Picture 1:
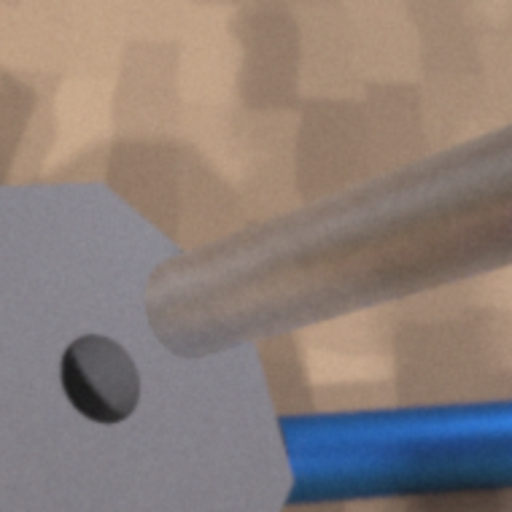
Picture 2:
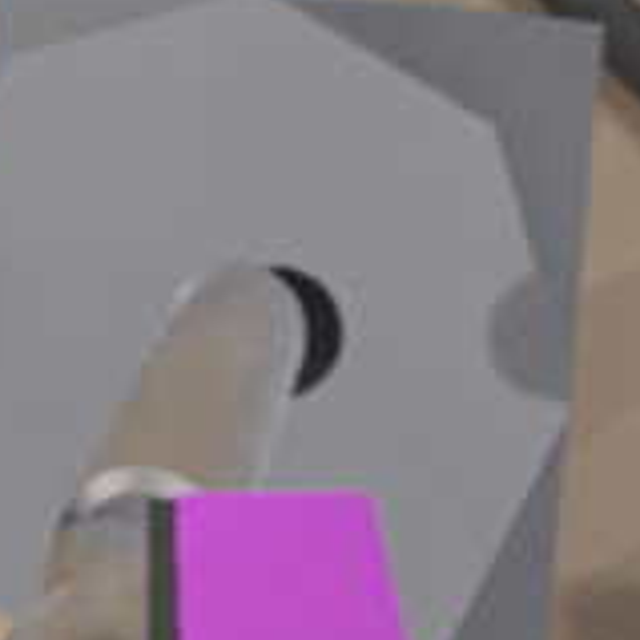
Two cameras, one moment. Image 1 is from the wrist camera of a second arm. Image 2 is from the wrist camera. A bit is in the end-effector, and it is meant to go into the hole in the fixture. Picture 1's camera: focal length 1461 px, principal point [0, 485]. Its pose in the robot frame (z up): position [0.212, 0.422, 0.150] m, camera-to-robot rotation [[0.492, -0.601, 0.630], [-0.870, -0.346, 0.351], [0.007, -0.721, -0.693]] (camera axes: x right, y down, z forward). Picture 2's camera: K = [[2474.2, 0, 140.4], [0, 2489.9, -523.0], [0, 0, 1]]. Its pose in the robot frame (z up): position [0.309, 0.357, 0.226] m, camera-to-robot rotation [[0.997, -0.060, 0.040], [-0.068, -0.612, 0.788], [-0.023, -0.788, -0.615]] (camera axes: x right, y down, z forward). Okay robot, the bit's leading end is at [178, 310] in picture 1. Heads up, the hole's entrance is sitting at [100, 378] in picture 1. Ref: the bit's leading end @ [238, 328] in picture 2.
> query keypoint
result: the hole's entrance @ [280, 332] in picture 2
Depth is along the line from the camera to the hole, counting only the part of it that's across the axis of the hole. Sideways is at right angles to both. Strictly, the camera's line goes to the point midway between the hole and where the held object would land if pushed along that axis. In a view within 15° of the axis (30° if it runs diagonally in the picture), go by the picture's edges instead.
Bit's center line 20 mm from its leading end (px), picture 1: [327, 258]
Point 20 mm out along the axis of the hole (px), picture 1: [207, 316]
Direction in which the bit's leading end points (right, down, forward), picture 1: [-0.54, 0.12, 0.83]
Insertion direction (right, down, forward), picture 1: [-0.46, 0.25, 0.85]
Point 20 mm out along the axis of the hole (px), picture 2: [258, 362]
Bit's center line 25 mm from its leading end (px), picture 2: [195, 430]
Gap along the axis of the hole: 19 mm
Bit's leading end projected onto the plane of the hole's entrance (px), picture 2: [261, 302]
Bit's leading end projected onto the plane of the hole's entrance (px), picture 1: [79, 371]
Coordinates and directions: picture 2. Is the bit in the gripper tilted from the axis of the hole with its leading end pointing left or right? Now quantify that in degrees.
1° right
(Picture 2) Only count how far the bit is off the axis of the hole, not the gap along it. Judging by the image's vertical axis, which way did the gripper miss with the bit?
Up
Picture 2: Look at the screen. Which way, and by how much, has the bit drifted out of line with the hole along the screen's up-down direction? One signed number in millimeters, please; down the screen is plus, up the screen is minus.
-2 mm
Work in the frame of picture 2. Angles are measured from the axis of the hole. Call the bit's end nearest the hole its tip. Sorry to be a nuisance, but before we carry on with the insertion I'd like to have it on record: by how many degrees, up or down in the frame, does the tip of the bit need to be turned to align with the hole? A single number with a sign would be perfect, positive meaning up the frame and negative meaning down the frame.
-8°
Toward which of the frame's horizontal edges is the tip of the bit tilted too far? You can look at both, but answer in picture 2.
Toward the top edge
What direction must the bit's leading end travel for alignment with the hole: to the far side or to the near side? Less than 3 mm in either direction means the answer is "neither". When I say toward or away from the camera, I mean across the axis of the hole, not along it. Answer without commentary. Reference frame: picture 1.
neither
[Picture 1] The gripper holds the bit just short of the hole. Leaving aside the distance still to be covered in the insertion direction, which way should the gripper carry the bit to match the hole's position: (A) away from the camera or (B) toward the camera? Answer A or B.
A
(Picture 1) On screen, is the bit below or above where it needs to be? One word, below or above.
above
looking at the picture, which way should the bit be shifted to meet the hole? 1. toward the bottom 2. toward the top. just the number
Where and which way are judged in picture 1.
1
